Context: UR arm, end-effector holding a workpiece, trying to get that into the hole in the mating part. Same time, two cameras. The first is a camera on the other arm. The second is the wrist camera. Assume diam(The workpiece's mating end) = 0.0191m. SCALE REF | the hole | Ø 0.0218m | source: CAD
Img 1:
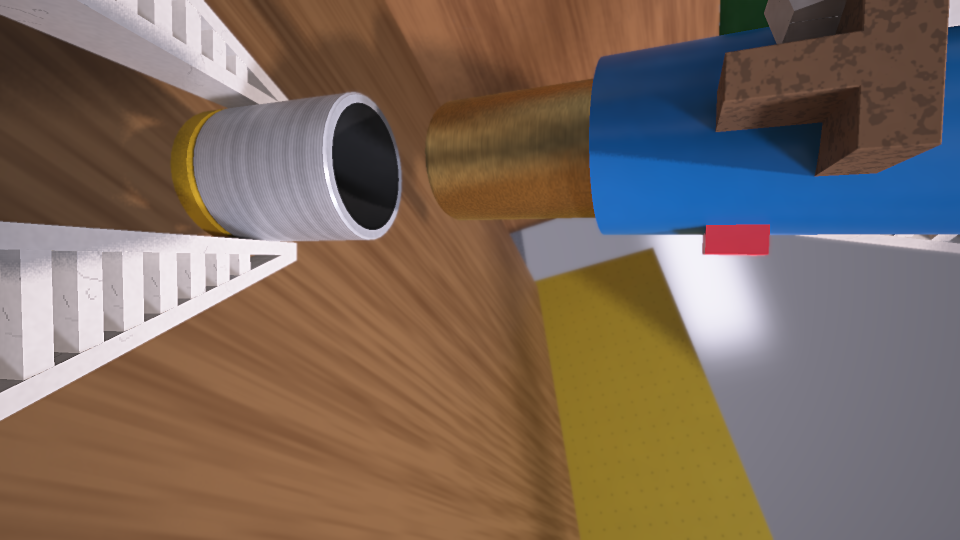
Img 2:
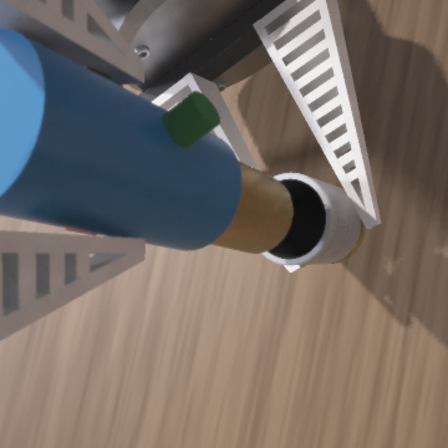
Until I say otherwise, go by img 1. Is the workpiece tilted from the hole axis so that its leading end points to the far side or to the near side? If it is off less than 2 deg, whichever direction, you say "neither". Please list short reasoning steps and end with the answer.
If it were straight, the workpiece would be seen about 71° from end-on
It's seen about 62° from end-on
Its tail end leans 71 - 62 = 9° to the near side, so its leading end points to the far side
Final answer: far side
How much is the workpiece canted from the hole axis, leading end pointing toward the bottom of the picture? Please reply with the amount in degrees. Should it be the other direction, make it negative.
1
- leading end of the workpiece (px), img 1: [454, 162]
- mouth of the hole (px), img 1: [370, 168]
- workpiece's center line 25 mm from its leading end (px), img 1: [610, 149]
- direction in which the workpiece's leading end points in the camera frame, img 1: [-0.90, -0.03, 0.43]
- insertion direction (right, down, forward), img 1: [-0.96, 0.00, 0.28]
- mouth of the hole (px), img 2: [288, 219]
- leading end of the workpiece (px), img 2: [260, 215]
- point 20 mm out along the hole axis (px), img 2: [251, 213]
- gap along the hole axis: 15.9 mm
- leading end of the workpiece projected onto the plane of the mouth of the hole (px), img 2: [288, 219]
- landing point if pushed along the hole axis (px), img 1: [370, 168]
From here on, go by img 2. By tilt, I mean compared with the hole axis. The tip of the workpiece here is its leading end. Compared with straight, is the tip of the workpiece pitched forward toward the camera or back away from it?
The tip is pitched forward toward the camera.
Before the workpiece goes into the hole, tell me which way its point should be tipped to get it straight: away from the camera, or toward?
Away
